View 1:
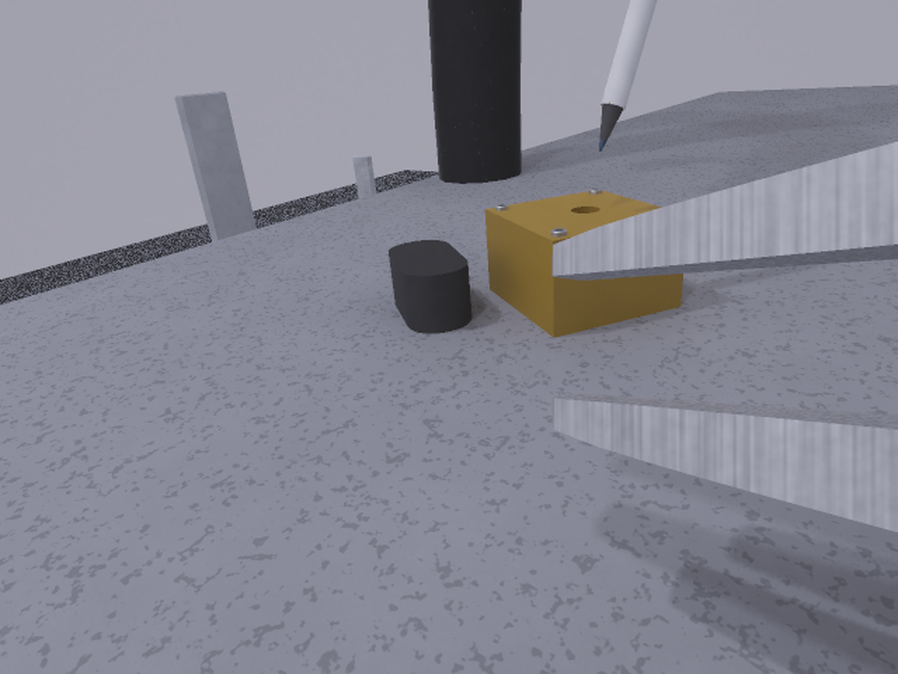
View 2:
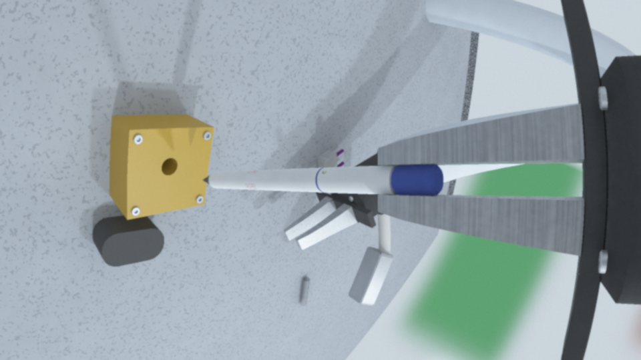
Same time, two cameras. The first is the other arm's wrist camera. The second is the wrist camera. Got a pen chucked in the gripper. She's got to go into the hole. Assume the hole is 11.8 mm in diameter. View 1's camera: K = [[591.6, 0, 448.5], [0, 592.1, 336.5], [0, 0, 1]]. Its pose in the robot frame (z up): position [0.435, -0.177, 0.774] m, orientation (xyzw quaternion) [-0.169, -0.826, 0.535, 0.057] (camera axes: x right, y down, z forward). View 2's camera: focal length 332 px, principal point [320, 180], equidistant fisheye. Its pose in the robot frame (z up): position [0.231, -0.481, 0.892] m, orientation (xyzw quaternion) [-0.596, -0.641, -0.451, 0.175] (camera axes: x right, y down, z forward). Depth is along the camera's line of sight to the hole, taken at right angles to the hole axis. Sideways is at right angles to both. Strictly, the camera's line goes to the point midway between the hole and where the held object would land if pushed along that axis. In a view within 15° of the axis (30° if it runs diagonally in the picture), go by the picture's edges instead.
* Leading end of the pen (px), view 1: [600, 151]
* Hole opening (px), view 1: [585, 209]
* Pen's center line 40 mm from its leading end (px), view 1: [632, 39]
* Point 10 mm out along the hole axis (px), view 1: [585, 184]
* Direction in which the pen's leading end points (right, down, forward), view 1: [-0.24, 0.95, 0.19]
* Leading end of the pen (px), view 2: [203, 180]
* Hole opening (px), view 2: [169, 166]
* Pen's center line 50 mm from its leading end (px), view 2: [249, 180]
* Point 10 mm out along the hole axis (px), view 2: [176, 172]
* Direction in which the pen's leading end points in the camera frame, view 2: [-0.72, 0.00, 0.69]
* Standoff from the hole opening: 24.1 mm
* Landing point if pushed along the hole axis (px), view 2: [183, 166]
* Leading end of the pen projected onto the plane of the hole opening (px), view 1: [598, 215]

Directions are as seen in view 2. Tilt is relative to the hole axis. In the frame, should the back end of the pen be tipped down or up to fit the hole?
down

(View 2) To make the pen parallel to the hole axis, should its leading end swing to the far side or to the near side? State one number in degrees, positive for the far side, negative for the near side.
-18.6

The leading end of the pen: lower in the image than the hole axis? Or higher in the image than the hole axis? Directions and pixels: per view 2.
Higher

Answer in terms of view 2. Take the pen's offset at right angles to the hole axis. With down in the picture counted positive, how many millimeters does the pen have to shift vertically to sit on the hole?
5.8 mm

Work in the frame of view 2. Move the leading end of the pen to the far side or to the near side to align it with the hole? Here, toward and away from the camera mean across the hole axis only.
Near side

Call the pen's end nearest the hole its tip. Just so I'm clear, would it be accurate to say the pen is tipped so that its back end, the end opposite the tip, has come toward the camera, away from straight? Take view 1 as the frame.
No
